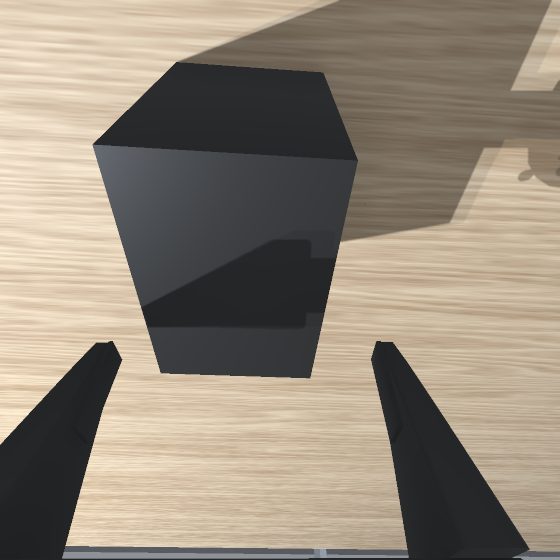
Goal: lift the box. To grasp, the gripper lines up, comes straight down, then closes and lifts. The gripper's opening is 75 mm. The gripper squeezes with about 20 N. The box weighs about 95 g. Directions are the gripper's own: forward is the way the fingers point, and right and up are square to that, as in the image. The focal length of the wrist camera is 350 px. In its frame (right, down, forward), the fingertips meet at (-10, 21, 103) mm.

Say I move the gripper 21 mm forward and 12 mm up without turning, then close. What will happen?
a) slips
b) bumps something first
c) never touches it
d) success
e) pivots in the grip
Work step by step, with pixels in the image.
Open fingertips: (127, 273) and (365, 272)
Their height above the table: 70 mm
Way in: clear.
The fingers overlap it by 10 mm from their tips.
Width at the pads: 55 mm
Once gripped, the pads press on it head-on.
Weight: about 95 g
Center of mass: (243, 220), 2 mm horizontally from the middle of where it's gripped
The pads can hold that.
Answer: d
